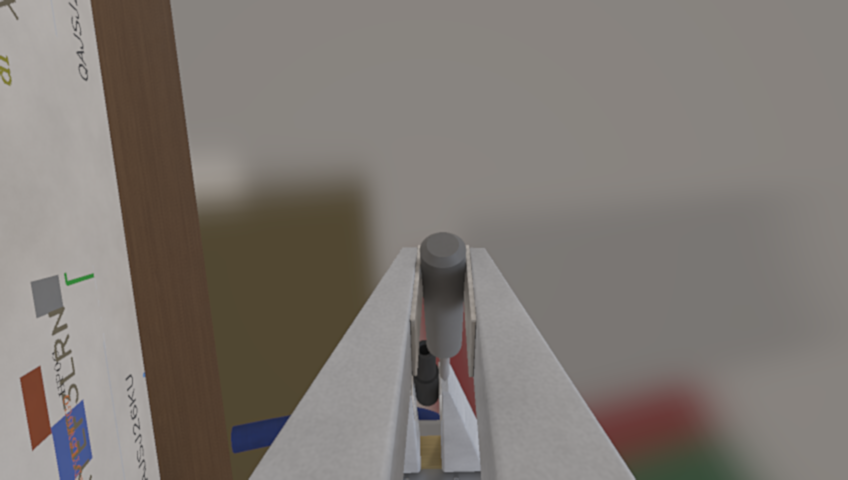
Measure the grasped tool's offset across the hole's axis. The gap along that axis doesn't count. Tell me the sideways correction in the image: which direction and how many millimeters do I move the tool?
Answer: Left, 8.3 mm
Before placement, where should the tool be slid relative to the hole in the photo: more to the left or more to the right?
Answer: It should be slid more to the left.
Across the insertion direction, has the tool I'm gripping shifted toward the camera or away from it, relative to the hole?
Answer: It has shifted toward the camera.
